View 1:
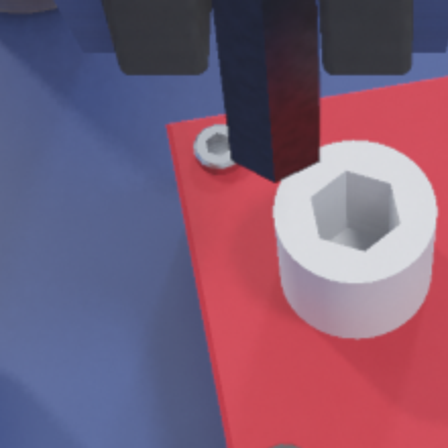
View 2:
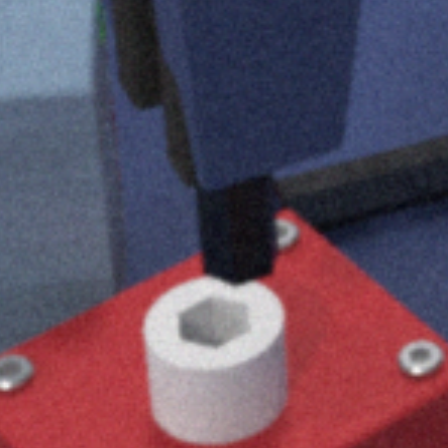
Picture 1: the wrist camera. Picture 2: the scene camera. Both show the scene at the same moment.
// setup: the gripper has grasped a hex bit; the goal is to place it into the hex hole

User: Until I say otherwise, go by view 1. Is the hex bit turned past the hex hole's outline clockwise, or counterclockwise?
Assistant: clockwise
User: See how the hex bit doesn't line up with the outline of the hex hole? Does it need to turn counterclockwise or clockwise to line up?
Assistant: counterclockwise
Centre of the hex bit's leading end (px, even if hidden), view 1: [276, 143]
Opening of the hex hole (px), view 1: [355, 210]
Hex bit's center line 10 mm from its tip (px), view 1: [271, 76]
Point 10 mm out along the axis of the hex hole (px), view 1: [354, 155]
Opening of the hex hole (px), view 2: [214, 321]
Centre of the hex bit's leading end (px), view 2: [241, 264]
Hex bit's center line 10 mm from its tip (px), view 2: [235, 199]
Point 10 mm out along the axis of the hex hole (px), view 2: [208, 260]
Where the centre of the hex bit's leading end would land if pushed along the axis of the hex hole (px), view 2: [248, 353]
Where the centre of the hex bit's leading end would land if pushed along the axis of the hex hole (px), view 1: [284, 222]
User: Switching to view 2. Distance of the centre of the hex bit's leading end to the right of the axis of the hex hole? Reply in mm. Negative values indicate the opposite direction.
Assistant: 3.8
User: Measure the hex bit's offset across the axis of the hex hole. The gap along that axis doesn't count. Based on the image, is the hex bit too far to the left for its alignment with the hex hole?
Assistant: No
